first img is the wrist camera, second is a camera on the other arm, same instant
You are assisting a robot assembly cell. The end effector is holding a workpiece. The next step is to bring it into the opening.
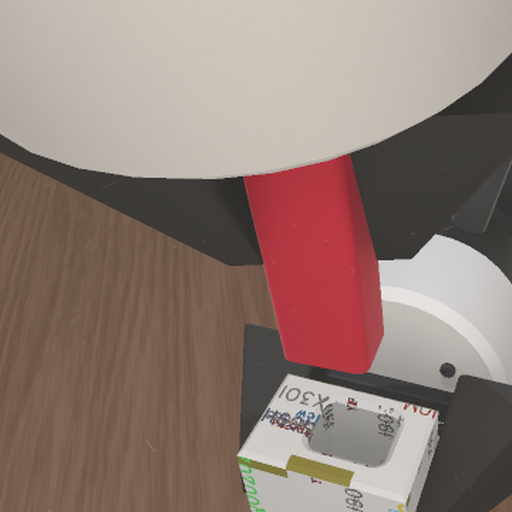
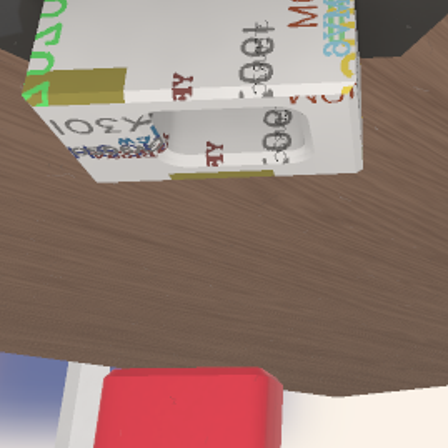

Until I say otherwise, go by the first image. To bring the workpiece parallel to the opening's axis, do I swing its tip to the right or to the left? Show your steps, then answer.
Tip at (335, 346)
30 mm back along its center line: (319, 238)
If it were straight, that would be at (325, 235)
The difference has a component of 6.6 px to the left
At about 5.32 px/mm, that's 6.6 / 5.32 = 1.2 mm
Its tail end leans asin(1.2 / 30) = 2° that way, so its tip points to the right
Answer: left

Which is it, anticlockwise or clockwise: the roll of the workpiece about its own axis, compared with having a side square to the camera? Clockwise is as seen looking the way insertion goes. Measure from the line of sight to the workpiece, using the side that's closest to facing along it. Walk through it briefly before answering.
Across its tip, its midline runs from (298, 339) to (373, 353)
Square to the camera, that would run from (295, 353) to (374, 339)
So it's rolled about 27° clockwise
Answer: clockwise

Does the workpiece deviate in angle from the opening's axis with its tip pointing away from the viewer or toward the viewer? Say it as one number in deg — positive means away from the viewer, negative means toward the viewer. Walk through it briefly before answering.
If it were straight, the workpiece would be seen about 45° from end-on
It's seen about 43° from end-on
Its tail end leans 45 - 43 = 2° toward the viewer, so its tip points away from the viewer
Answer: 2

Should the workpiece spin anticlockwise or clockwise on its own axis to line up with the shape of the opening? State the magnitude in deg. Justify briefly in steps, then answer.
Across its tip, its midline runs from (298, 339) to (373, 353)
Matched to the opening, that would run from (299, 338) to (373, 354)
So it's rolled about 2° anticlockwise
Answer: clockwise, 2°

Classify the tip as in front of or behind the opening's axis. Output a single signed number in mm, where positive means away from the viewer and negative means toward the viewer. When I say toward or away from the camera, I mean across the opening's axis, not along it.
-0.6

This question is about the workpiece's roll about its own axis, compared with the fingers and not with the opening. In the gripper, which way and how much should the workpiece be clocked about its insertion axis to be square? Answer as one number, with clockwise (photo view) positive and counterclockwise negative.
-14°
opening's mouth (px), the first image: (353, 429)
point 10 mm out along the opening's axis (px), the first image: (351, 403)
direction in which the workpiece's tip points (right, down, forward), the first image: [0.01, 0.77, 0.64]
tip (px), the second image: (198, 374)
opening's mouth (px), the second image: (229, 139)
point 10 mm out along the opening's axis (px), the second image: (224, 207)
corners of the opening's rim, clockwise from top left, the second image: (141, 116), (295, 110), (306, 158), (170, 164)
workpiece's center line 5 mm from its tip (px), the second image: (193, 420)
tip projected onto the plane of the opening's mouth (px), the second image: (217, 144)
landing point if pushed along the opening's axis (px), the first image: (343, 432)

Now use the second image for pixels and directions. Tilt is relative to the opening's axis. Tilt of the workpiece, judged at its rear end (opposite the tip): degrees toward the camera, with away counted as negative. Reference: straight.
-3°

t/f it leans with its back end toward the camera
false

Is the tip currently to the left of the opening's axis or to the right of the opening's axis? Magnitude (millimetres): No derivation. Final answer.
left, 1.6 mm

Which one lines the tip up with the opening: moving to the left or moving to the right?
right
